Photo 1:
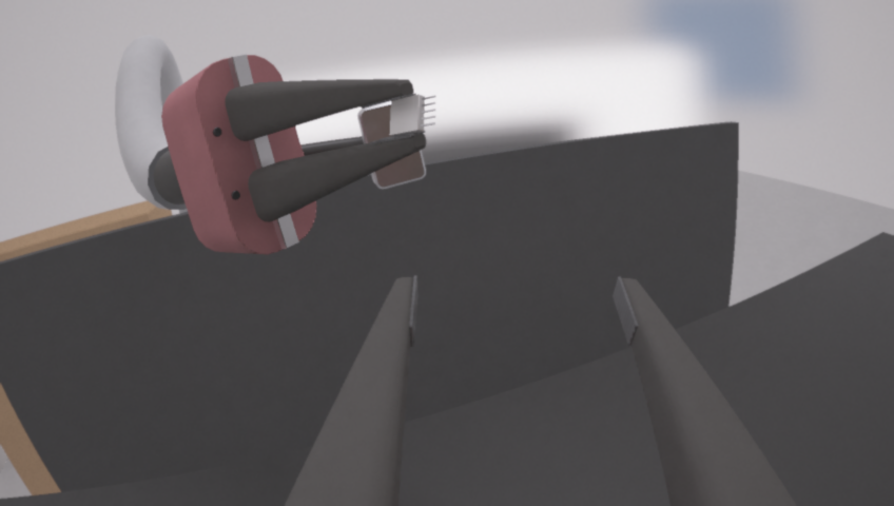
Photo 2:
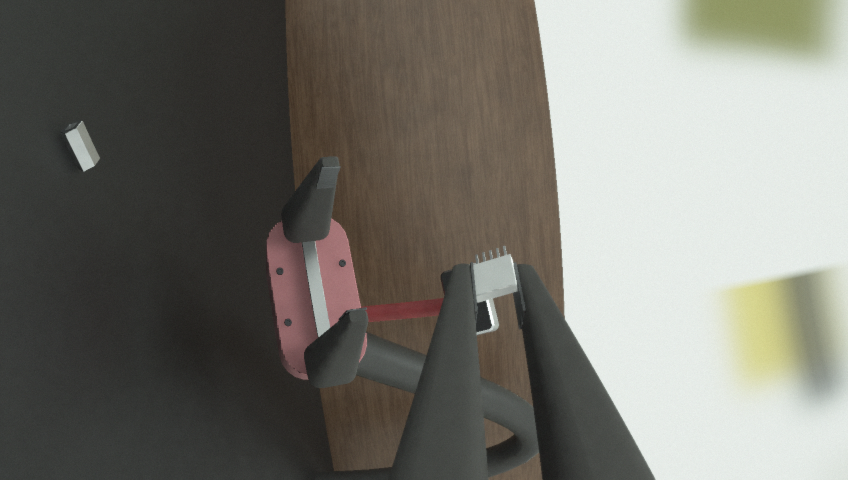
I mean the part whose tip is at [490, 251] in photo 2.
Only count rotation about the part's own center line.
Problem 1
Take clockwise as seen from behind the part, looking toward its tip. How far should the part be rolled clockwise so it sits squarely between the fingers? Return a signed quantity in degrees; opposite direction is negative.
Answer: 23
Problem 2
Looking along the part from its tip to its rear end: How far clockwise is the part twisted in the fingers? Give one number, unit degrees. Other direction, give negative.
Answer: 23
